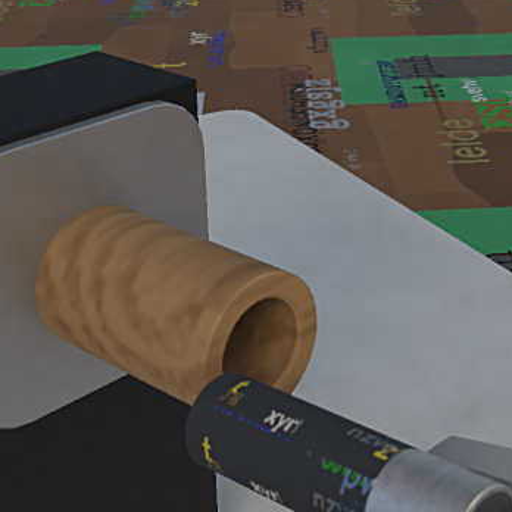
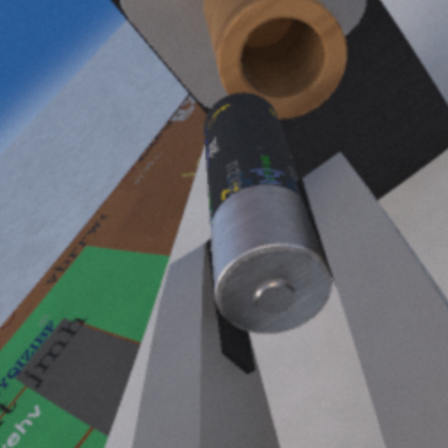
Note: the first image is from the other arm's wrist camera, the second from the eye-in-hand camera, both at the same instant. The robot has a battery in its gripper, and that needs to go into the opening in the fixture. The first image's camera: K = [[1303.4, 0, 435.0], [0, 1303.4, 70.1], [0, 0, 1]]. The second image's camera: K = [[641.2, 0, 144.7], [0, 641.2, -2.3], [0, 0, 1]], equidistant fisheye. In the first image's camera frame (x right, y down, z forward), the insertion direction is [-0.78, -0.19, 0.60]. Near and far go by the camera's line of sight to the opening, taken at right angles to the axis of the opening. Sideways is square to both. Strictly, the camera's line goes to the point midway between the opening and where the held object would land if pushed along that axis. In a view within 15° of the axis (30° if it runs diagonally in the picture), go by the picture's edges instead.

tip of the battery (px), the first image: (220,418)
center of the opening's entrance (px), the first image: (263,348)
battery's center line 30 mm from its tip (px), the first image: (369,487)
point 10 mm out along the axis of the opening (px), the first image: (309,369)
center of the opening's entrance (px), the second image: (284,59)
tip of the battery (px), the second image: (241,126)
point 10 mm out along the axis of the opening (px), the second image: (294,78)
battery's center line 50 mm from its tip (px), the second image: (274,293)
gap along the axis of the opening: 4.7 mm
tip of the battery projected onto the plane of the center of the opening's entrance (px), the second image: (238,116)
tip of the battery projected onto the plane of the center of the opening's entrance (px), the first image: (198,407)

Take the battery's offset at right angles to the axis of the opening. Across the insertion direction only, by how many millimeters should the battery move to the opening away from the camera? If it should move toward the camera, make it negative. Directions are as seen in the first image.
+7.7 mm

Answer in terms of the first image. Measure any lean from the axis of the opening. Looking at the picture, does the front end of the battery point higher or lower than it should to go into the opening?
lower

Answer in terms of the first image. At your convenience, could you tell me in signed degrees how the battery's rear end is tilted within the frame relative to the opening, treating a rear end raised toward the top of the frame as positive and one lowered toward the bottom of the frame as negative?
+2°

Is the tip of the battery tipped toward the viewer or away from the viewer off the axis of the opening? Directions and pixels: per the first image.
away
